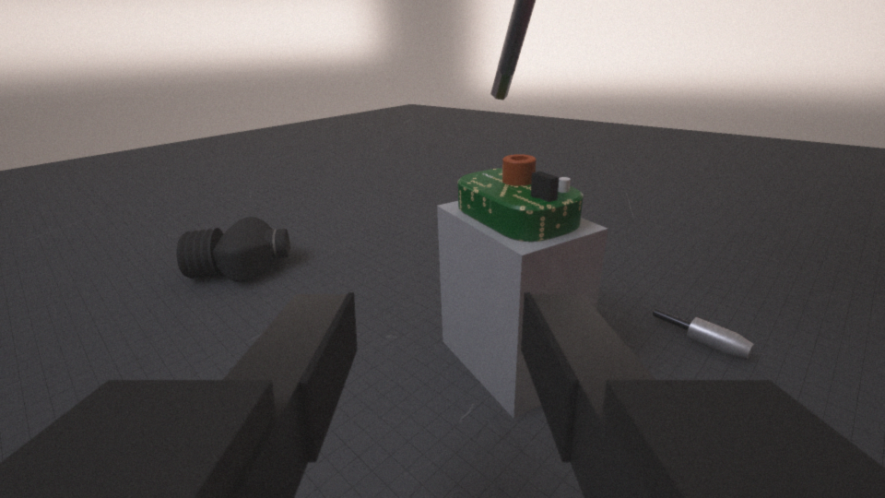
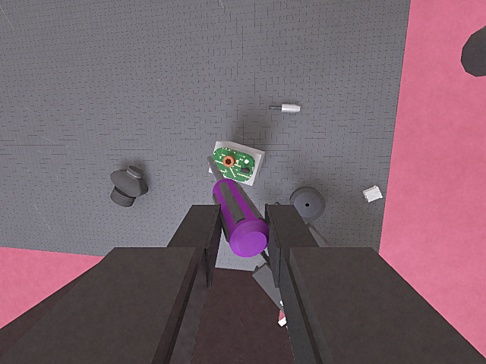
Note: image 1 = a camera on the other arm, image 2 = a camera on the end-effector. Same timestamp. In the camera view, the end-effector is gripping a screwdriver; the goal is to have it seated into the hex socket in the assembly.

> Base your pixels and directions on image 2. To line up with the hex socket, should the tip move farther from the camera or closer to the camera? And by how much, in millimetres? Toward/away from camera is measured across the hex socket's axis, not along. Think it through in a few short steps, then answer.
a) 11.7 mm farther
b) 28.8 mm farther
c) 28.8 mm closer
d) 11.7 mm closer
Image 2: tip at [209, 158], hex socket at [228, 161]
Image 1: tip at [498, 96], hex socket at [519, 158]
Let g be the gap along the axis, d the offset away from image 2's camera, and s the offset downward in image 2
s ≈ -8.5 mm
In image 2 it looks 15.9 mm out along the axis: 0.25 g + 0.97 d + 0.07 s = 15.9
In image 1 it looks 22.9 mm out along the axis: 0.97 g + 0.07 d - 0.23 s = 22.9
Solving: g = 20.8 mm, d = 11.7 mm
=> d
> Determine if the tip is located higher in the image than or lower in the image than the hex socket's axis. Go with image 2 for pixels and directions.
Higher
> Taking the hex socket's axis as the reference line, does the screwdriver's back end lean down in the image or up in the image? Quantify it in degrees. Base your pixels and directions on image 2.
Down, 16 degrees
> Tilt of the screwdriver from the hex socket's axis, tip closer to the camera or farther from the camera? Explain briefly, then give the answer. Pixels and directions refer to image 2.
Tip at [209, 158]
50 mm back along its center line: [217, 174]
If it were straight, that would be at [188, 163]
The difference has a component of 21.4 px closer to the camera
At about 1.23 px/mm, that's 21.4 / 1.23 = 17.4 mm
Its back end leans asin(17.4 / 50) = 20° that way, so its tip points farther from the camera
=> Farther
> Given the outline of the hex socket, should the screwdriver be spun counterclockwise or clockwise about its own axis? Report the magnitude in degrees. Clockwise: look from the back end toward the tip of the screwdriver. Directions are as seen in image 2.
Unclear from this view: somewhere between 27 degrees clockwise and 7 degrees counterclockwise. I'd look again from closer, or from another side.
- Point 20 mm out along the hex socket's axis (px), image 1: [521, 101]
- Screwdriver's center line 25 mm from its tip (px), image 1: [517, 28]
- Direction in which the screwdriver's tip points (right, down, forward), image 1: [-0.15, 0.64, 0.76]
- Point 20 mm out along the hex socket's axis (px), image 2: [223, 163]
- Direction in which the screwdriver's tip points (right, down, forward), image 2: [-0.26, -0.34, 0.90]
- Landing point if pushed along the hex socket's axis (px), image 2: [215, 157]
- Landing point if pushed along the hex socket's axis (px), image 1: [497, 150]
